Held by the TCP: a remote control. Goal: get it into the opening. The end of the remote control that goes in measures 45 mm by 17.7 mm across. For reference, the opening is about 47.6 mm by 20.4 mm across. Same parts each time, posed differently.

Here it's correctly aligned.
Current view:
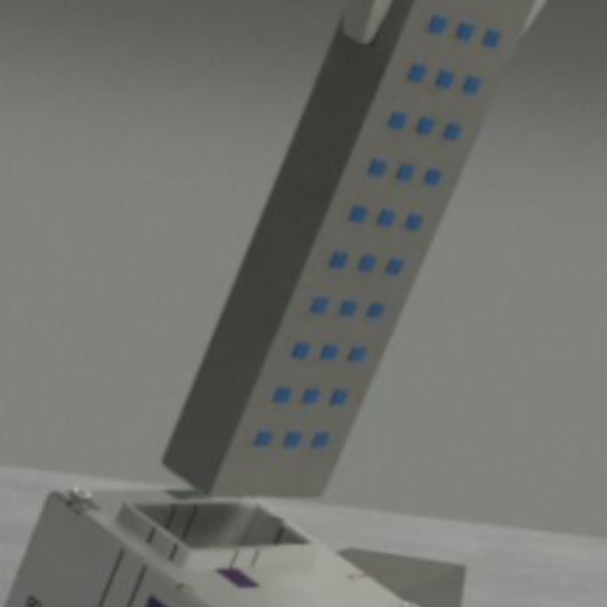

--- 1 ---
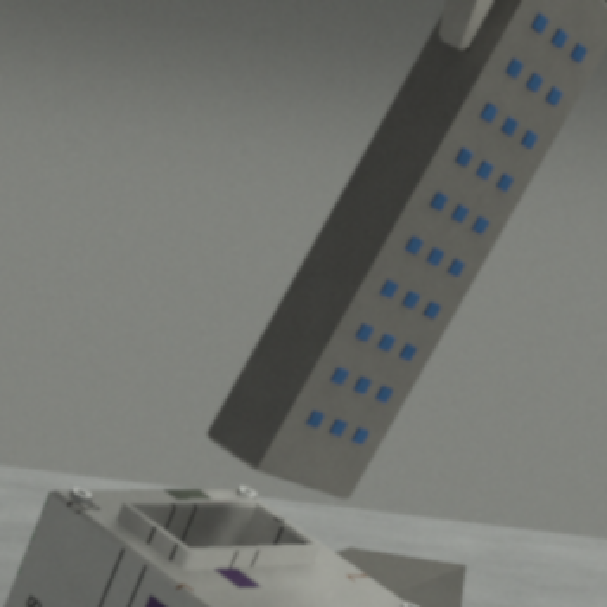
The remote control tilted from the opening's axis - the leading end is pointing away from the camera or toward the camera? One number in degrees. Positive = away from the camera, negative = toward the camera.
-10
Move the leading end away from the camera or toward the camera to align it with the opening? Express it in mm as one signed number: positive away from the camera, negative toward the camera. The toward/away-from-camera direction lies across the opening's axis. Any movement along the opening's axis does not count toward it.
4.7
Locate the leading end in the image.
(277, 469)
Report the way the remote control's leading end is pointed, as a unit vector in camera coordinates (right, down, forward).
[-0.49, 0.86, 0.12]

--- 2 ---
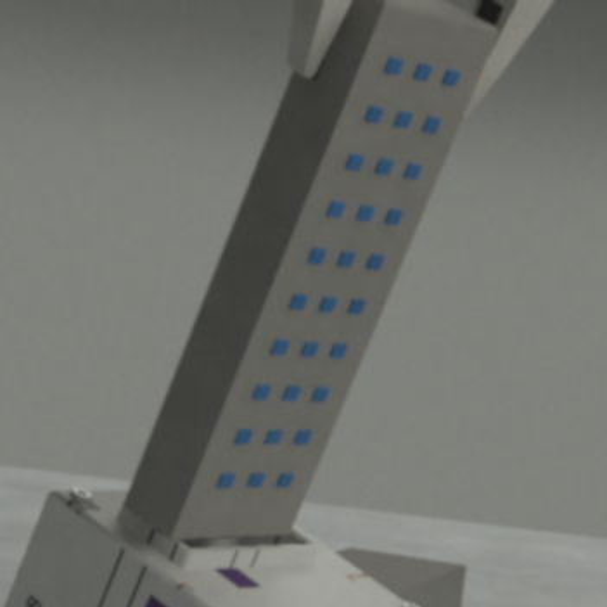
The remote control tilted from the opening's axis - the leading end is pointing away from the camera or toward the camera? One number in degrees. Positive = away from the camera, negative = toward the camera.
0
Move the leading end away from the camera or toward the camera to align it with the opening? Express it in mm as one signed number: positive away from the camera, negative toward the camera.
5.4
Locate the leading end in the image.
(206, 522)
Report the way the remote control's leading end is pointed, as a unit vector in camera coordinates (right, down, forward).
[-0.36, 0.89, 0.29]

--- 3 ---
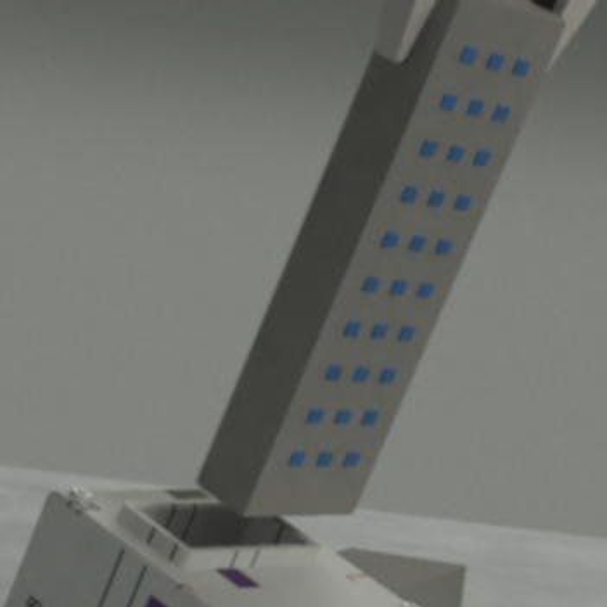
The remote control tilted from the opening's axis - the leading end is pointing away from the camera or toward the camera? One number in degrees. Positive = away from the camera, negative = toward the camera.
0
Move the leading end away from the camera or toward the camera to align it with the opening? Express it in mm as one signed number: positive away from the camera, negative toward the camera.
-11.9
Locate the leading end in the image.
(274, 501)
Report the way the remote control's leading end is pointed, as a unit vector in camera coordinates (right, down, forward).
[-0.37, 0.88, 0.29]

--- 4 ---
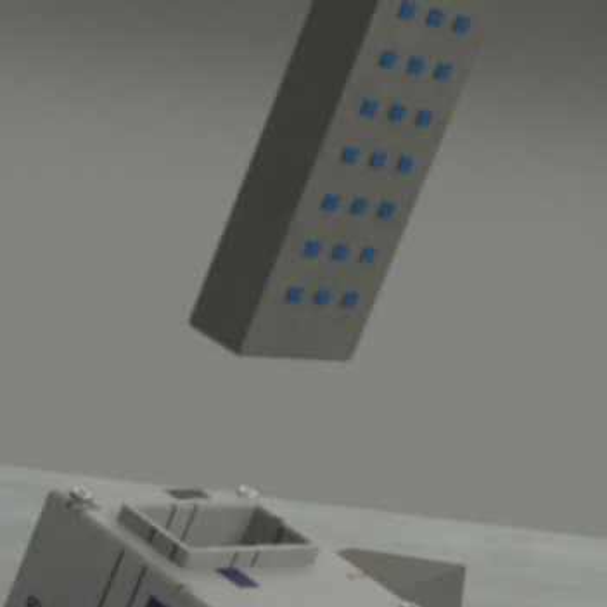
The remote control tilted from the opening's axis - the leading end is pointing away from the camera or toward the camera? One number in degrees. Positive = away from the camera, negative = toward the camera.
-1
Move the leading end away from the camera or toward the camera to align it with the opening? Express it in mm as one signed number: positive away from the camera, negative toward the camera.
2.5
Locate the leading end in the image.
(270, 344)
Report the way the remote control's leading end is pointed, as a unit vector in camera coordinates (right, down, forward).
[-0.36, 0.89, 0.28]

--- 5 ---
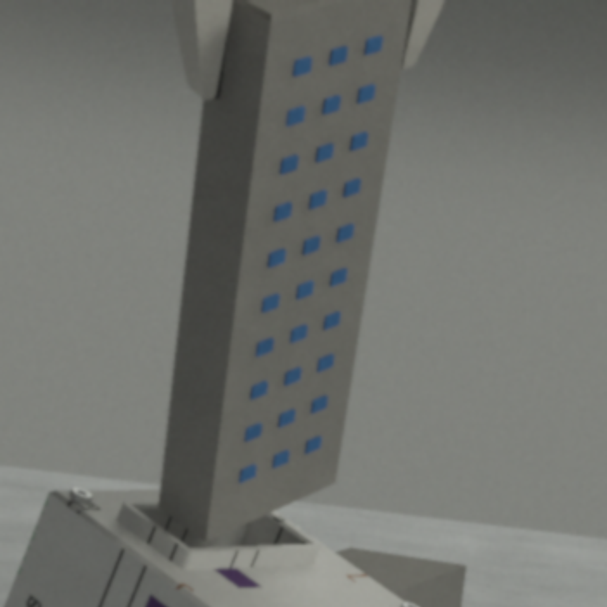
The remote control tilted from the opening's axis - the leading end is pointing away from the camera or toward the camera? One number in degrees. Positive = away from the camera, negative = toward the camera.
17
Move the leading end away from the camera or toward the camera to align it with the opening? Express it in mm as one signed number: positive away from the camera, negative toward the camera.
-1.1
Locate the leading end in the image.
(247, 498)
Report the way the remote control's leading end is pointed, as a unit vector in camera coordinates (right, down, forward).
[-0.11, 0.83, 0.54]

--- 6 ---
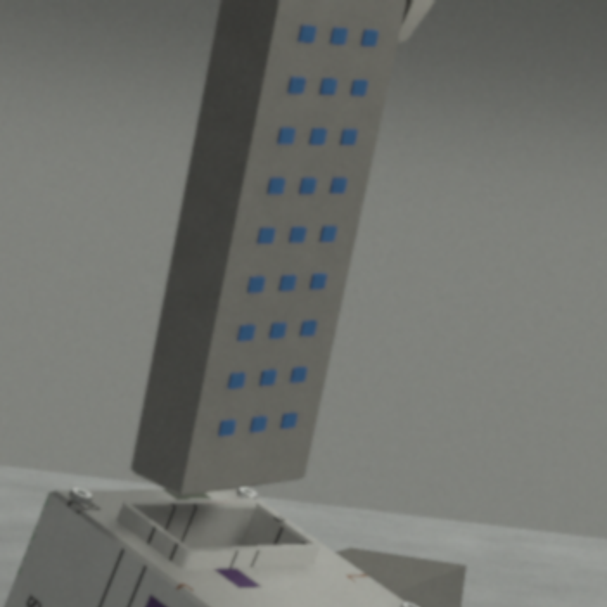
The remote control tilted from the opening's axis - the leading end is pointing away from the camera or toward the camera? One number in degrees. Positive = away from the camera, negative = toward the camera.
0
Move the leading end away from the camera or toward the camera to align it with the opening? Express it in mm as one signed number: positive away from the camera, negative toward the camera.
6.6
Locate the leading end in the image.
(218, 476)
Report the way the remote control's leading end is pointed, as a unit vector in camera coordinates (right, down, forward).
[-0.20, 0.94, 0.28]

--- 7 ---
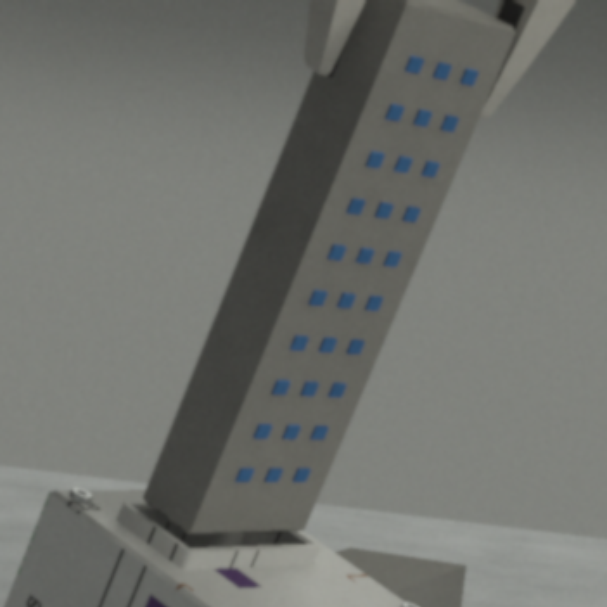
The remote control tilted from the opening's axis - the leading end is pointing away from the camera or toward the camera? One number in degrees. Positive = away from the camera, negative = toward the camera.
0
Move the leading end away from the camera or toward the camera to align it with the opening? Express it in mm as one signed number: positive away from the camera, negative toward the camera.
-0.7
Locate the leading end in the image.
(223, 517)
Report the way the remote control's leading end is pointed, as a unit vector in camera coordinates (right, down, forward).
[-0.37, 0.89, 0.28]
